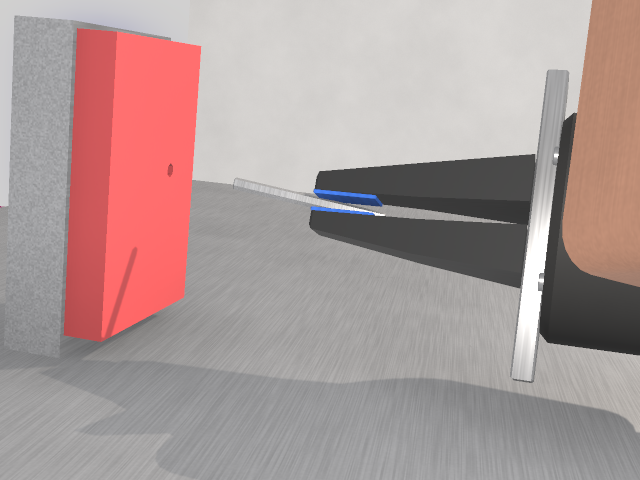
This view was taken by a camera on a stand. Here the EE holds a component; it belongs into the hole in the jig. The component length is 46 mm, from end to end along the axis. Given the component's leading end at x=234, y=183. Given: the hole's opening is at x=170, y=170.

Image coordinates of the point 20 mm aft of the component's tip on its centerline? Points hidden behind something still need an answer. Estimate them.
x=299, y=198
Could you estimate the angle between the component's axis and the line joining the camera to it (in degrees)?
83
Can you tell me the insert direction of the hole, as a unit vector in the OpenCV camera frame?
[-0.97, -0.13, 0.23]
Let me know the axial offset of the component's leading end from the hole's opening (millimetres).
21.7
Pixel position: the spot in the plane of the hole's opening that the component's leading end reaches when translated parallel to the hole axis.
x=166, y=174
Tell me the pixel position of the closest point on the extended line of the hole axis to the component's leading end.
x=237, y=178
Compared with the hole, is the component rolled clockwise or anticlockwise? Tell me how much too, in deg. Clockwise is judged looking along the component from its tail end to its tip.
Unclear from this view: probably between 43° clockwise and 5° clockwise. I'd look again from closer, or from another side.
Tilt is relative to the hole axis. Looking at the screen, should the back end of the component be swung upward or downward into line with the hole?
upward
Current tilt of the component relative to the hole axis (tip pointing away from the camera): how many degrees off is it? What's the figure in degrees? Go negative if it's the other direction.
-12
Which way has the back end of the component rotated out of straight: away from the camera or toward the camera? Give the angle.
Away from the camera, 12°
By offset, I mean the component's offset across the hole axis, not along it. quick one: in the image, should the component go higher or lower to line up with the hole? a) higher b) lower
a
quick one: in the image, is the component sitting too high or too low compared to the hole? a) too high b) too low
b
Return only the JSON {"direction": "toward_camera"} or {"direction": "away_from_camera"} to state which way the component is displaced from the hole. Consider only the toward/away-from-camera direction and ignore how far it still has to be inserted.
{"direction": "toward_camera"}
